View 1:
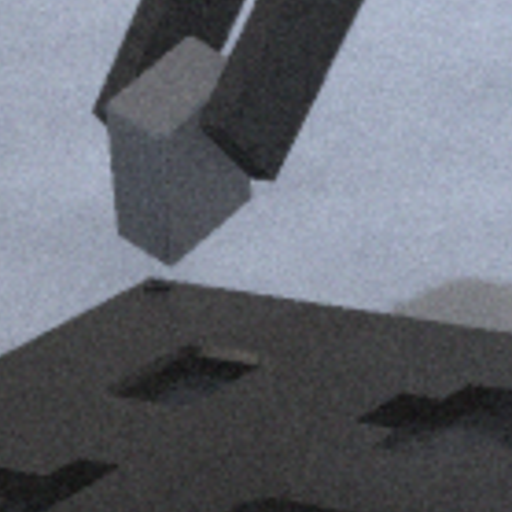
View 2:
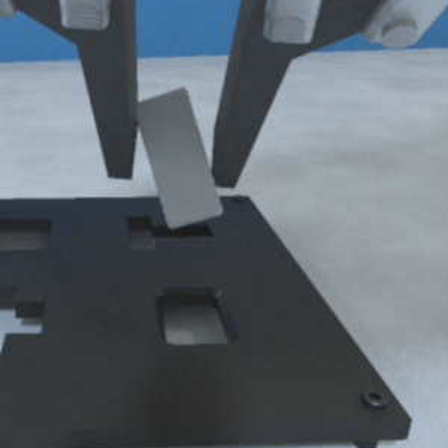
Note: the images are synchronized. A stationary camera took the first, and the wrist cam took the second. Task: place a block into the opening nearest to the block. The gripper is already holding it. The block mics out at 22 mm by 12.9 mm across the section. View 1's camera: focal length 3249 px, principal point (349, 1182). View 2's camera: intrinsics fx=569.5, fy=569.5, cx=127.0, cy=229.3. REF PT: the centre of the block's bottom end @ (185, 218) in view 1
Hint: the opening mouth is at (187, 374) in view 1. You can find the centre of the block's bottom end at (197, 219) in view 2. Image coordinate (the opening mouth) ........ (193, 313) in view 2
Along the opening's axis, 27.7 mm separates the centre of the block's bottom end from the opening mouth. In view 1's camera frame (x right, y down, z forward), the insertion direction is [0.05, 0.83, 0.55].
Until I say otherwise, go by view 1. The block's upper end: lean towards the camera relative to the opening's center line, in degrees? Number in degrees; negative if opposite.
27
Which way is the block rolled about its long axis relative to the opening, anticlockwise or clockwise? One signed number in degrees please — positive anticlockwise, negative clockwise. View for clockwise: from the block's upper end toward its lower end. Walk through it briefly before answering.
Across its lower end, its midline runs from (160, 203) to (209, 233)
Matched to the opening, that would run from (157, 206) to (212, 230)
So it's rolled about 9° clockwise
Answer: -9
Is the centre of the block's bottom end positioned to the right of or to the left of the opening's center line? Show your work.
Lower end at (185, 218), opening at (187, 374)
Gap along the axis ≈ 27.7 mm
Pushed straight in, it lands at (197, 371)
Its miss has a component of 9.8 px to the right
Scale that way ≈ 5.55 px/mm
Offset = 9.8 / 5.55 = 1.8 mm
Answer: right
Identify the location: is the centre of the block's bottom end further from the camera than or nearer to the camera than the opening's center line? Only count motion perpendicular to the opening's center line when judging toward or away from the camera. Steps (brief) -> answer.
View 1: lower end at (185, 218), opening at (187, 374)
View 2: lower end at (197, 219), opening at (193, 313)
Let g be the gap along the axis, d the offset away from view 1's camera, and s the offset to the right in view 1
s ≈ 1.8 mm
In view 1 it looks 26.6 mm out along the axis: 0.94 g + 0.33 d = 26.6
In view 2 it looks -0.3 mm across the axis (right is positive): 0.72 d - 0.69 s = -0.3
Solving: g = 27.8 mm, d = 1.3 mm
Answer: further
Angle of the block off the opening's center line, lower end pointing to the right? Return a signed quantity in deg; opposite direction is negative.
0
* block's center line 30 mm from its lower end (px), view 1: (175, 84)
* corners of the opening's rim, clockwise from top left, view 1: (108, 391), (189, 345), (265, 358), (185, 404)
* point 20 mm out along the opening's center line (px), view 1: (178, 264)
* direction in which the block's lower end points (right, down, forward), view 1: [0.01, 0.49, 0.87]
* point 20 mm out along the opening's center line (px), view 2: (197, 245)
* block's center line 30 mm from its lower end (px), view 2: (163, 102)
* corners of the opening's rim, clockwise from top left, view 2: (157, 290), (215, 289), (235, 339), (167, 341)
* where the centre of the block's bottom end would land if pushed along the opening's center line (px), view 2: (192, 317)
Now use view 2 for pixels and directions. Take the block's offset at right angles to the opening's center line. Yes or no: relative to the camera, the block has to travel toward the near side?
No
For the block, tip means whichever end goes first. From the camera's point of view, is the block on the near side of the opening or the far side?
The near side.
